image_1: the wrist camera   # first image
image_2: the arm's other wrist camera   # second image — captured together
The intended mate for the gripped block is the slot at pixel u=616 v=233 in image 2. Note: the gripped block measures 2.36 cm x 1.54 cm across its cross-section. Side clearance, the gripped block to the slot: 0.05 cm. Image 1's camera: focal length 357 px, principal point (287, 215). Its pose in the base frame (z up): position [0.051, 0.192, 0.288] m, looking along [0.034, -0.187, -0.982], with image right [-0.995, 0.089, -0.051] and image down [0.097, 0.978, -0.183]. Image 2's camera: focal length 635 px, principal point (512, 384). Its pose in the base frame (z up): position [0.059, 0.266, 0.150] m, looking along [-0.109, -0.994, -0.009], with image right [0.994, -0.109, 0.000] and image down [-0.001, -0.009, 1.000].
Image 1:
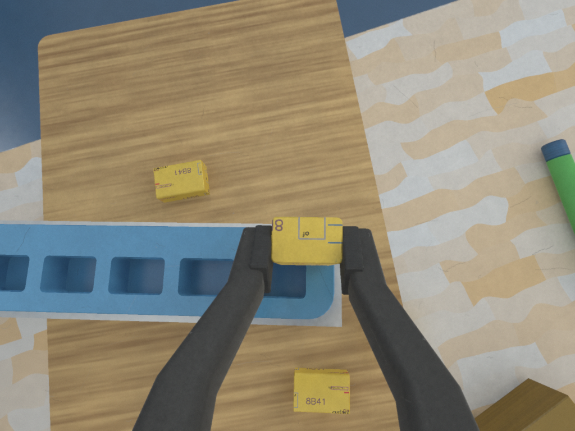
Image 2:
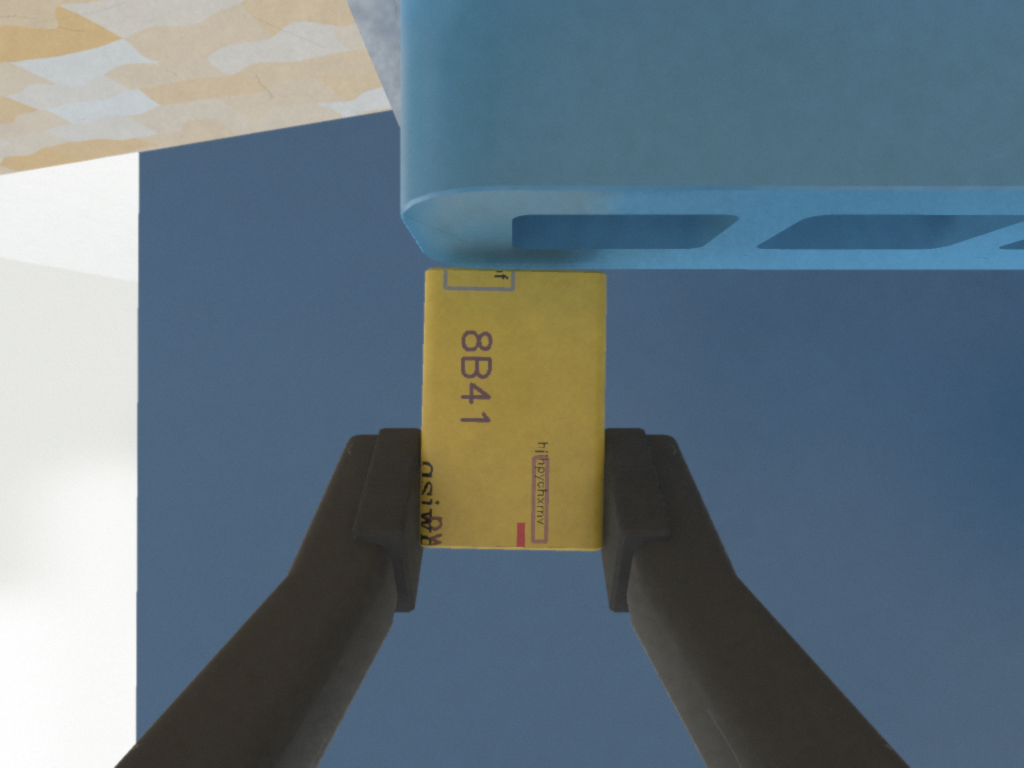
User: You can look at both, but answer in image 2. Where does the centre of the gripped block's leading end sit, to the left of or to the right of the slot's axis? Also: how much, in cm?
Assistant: 1.28 cm left
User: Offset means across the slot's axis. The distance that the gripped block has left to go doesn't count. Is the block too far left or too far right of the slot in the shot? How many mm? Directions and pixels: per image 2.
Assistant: Left, 12.8 mm
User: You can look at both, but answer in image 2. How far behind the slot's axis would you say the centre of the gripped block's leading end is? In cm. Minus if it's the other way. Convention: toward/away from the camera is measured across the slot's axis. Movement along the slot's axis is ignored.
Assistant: 1.26
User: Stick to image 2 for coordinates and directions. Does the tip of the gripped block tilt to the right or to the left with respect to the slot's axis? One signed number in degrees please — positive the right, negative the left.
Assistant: 1
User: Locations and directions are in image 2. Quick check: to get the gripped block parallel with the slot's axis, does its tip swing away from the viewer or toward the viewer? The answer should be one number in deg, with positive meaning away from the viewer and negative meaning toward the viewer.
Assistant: -2
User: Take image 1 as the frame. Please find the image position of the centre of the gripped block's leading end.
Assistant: (305, 247)
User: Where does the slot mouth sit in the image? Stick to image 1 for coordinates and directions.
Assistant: (277, 278)
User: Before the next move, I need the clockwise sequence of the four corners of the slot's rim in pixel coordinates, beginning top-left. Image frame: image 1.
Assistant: (250, 259), (306, 260), (305, 298), (248, 297)
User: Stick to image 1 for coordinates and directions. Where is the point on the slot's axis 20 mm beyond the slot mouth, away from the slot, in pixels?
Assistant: (273, 278)
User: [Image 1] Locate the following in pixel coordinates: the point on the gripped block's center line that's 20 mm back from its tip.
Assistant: (306, 243)
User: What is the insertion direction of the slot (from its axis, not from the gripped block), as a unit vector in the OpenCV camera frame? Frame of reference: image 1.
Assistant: [0.05, 0.18, 0.98]
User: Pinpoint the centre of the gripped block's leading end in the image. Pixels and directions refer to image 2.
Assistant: (515, 280)
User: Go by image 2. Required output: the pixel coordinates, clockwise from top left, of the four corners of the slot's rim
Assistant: (512, 214), (745, 214), (699, 249), (511, 249)
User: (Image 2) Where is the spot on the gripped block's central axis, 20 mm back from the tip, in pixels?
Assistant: (513, 424)
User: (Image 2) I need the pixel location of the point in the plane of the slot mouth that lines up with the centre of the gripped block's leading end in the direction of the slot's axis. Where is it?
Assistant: (515, 257)
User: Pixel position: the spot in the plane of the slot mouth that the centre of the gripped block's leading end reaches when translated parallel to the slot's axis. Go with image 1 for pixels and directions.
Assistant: (305, 247)
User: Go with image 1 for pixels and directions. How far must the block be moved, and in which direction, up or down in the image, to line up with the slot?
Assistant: 13.4 mm down
